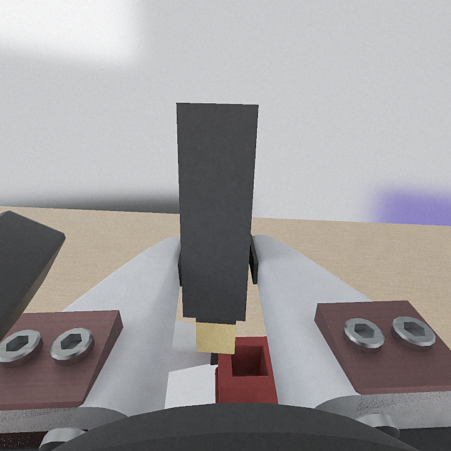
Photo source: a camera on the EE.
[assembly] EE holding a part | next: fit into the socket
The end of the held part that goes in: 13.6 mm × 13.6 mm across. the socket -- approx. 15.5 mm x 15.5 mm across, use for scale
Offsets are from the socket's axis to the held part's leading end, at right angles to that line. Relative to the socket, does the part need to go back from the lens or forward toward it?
Back from the lens, 12.6 mm.

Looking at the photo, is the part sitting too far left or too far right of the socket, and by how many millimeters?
Too far left, 13.4 mm

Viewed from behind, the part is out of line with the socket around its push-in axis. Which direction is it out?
Clockwise

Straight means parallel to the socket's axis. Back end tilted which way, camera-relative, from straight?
Away from the camera.

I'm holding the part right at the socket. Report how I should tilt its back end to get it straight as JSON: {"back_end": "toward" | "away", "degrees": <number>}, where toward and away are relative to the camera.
{"back_end": "toward", "degrees": 5}

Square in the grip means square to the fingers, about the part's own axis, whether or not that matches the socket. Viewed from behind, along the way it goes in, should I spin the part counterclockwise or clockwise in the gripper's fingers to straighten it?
counterclockwise

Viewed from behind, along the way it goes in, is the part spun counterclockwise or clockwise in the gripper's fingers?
clockwise

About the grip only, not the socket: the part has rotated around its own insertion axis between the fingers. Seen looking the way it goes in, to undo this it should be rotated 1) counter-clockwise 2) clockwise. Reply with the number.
1
